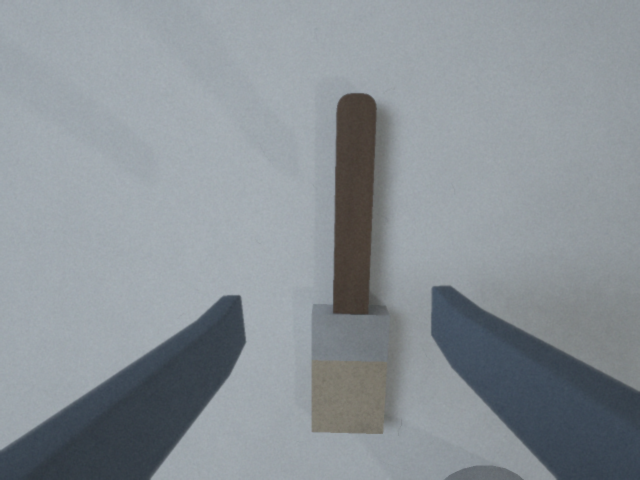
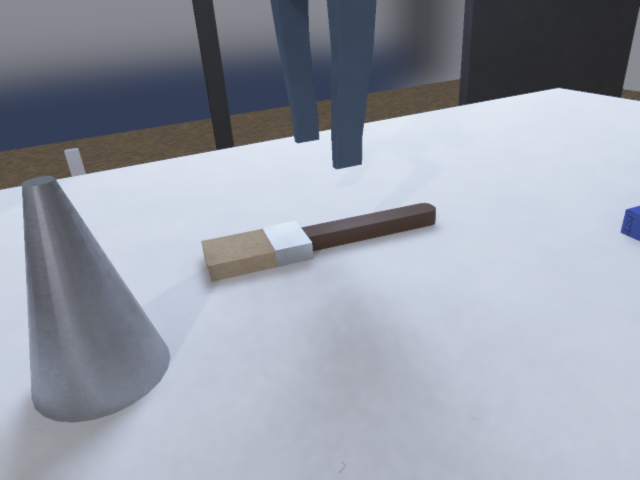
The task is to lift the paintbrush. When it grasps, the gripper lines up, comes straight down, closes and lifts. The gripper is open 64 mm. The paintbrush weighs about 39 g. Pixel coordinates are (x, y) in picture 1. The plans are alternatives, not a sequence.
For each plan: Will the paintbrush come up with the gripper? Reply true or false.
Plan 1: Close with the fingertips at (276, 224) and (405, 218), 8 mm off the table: true
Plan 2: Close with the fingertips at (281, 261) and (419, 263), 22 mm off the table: false
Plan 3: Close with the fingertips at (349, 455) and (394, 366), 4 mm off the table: false
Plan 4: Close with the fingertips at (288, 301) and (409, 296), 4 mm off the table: true
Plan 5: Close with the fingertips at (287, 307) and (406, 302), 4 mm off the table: true
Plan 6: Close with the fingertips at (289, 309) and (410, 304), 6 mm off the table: true
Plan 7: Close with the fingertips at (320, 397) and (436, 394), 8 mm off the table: false
